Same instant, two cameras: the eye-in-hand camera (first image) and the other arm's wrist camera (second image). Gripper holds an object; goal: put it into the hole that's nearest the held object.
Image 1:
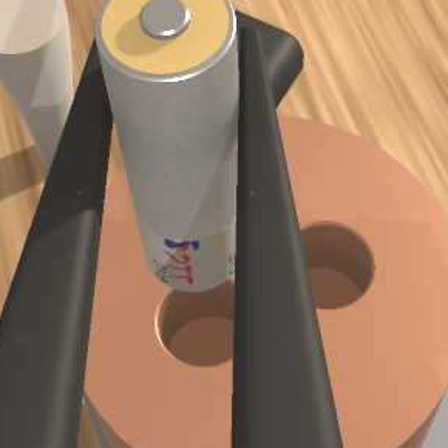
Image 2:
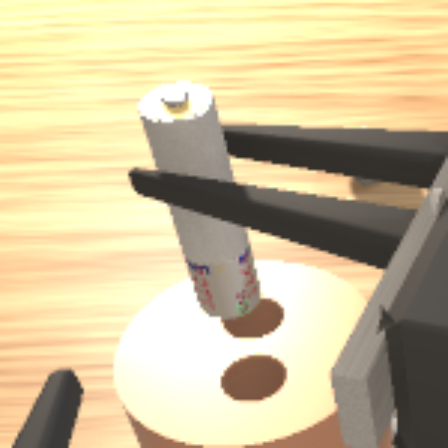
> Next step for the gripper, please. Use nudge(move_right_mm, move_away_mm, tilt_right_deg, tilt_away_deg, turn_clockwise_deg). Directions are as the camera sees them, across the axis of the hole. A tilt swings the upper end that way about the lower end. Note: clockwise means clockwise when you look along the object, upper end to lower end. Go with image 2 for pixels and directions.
nudge(0.3, -0.2, 0, 0, 0)
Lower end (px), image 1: (195, 245)
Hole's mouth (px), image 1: (205, 318)
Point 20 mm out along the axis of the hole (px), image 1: (197, 265)
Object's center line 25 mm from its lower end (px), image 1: (182, 152)
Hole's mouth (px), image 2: (253, 377)
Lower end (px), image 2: (230, 298)
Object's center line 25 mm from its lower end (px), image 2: (205, 208)
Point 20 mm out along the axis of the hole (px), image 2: (237, 317)
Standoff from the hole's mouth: 25.7 mm
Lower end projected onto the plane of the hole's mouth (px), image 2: (252, 377)
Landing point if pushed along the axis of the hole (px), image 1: (205, 316)
